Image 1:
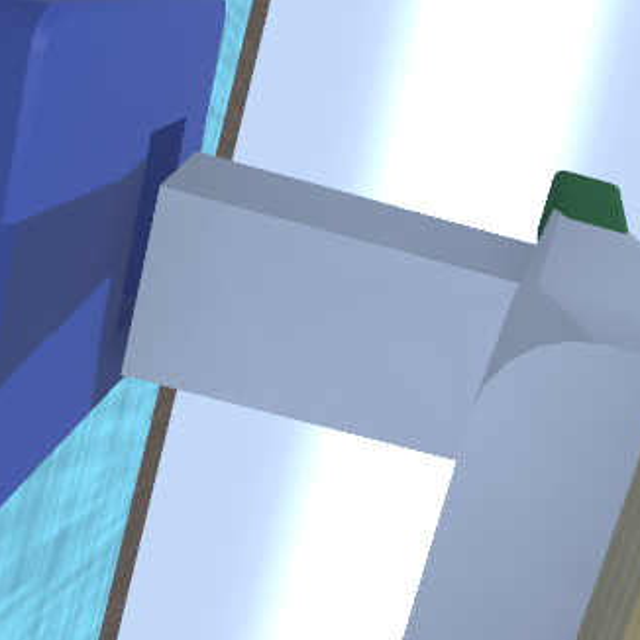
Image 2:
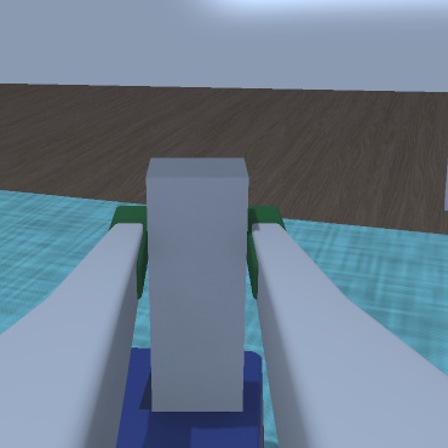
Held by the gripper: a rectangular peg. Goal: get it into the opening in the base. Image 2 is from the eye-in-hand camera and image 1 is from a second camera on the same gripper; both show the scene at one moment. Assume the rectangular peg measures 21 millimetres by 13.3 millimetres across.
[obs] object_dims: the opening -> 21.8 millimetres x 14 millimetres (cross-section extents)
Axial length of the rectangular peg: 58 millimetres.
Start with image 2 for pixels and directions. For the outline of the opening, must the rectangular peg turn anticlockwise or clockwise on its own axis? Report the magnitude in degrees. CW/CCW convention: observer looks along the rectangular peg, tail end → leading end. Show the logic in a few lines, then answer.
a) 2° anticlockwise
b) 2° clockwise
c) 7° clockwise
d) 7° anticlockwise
Across its leading end, its midline runs from (154, 392) to (240, 392)
Matched to the opening, that would run from (154, 389) to (240, 396)
So it's rolled about 7° anticlockwise
Answer: c
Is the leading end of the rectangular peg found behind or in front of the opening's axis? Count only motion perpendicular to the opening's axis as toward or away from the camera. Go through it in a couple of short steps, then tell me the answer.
Image 2: leading end at (197, 392), opening at (187, 391)
Image 1: leading end at (159, 260), opening at (152, 222)
Let g be the gap along the axis, d the offset away from image 2's camera, and s the offset to the right in image 2
s ≈ 2.5 mm
In image 2 it looks -0.5 mm out along the axis: 0.78 g + 0.62 d - 0.01 s = -0.5
In image 1 it looks 1.6 mm out along the axis: 0.97 g + 0.2 d + 0.09 s = 1.6
Solving: g = 2.1 mm, d = -3.4 mm
Answer: In front
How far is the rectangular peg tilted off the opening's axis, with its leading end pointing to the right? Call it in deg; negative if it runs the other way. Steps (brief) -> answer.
Leading end at (197, 392)
50 mm back along its center line: (197, 201)
If it were straight, that would be at (185, 201)
The difference has a component of 11.7 px to the right
At about 4.56 px/mm, that's 11.7 / 4.56 = 2.6 mm
Its tail end leans asin(2.6 / 50) = 3° that way, so its leading end points to the left
Answer: -3
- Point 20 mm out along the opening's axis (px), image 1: (335, 262)
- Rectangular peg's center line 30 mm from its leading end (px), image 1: (435, 333)
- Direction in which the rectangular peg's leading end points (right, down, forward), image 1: [-0.96, -0.27, -0.08]
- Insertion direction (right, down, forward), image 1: [-0.97, -0.22, -0.07]
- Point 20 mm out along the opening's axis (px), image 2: (182, 321)
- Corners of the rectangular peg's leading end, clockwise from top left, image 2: (156, 375), (238, 375), (242, 411), (152, 411)
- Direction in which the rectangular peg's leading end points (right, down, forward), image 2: [0.00, 0.96, 0.29]
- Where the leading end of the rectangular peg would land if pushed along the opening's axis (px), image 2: (197, 400)
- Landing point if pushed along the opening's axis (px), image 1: (139, 255)
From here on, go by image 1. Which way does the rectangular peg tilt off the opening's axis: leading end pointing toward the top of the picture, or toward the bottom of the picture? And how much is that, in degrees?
Up, 3°
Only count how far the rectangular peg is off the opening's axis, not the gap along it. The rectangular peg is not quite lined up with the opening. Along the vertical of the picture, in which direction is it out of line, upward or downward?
Downward
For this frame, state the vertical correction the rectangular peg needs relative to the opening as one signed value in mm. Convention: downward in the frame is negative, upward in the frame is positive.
+3.7 mm
